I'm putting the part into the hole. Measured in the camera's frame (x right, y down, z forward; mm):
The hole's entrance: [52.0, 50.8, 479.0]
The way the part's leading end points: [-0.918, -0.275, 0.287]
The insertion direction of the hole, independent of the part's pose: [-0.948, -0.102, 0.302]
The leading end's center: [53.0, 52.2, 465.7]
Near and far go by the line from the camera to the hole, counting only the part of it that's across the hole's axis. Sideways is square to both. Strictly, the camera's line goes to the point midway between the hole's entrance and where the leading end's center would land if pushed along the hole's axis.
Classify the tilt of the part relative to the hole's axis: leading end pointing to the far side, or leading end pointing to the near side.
near side

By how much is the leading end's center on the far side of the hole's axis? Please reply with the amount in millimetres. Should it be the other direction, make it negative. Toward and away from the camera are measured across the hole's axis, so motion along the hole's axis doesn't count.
-12.1

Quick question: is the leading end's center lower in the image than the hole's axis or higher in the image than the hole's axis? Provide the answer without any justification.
lower

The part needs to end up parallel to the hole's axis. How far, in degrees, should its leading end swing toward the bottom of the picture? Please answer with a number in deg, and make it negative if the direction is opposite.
10
